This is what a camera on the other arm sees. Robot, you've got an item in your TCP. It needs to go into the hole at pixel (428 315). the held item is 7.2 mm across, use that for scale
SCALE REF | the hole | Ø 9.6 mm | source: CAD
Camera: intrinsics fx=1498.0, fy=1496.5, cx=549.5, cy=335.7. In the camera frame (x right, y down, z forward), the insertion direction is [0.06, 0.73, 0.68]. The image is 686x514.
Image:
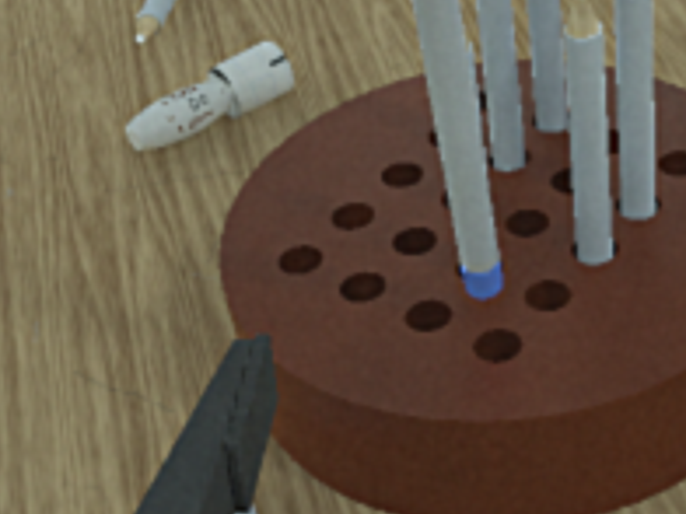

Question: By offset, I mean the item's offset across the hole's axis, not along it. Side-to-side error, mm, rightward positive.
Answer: 11.6 mm
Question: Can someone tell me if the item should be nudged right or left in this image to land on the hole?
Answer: It should be nudged left.
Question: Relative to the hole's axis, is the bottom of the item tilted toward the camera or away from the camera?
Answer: Away
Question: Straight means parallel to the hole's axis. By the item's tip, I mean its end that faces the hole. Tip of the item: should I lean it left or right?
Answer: Left.
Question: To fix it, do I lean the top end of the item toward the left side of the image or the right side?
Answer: Right side
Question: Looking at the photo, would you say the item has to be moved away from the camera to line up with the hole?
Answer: Yes
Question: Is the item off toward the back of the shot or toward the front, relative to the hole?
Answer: Toward the front
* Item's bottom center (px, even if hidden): (484, 287)
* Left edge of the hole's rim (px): (404, 318)
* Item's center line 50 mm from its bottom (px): (452, 97)
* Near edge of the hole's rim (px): (430, 331)
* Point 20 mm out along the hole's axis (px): (416, 237)
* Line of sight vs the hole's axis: 49 deg
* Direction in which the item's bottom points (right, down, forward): [0.07, 0.61, 0.79]
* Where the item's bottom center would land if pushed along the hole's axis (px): (488, 320)
